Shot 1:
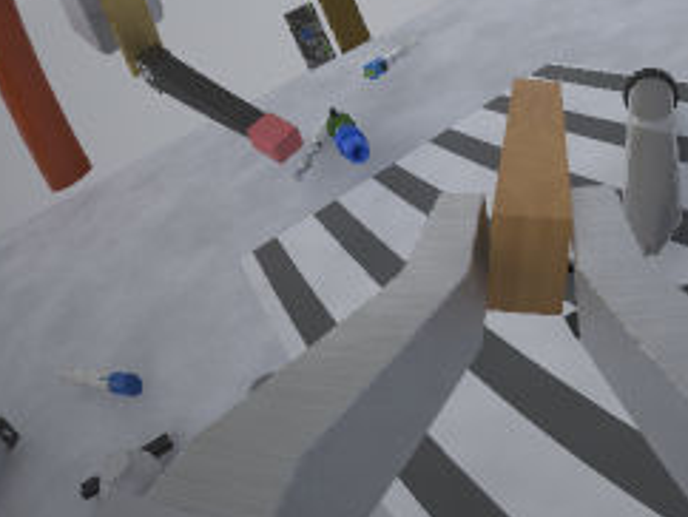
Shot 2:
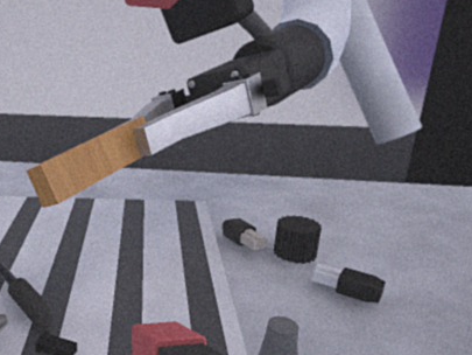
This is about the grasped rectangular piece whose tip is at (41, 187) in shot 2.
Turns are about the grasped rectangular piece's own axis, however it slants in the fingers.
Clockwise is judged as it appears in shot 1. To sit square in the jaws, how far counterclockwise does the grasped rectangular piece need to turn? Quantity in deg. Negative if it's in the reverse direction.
9.0
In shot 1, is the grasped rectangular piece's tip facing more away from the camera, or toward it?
away
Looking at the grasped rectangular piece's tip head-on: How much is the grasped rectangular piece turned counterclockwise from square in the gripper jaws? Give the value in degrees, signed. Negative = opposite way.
9.0
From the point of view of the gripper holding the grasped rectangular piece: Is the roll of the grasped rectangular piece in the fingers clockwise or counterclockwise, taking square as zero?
clockwise
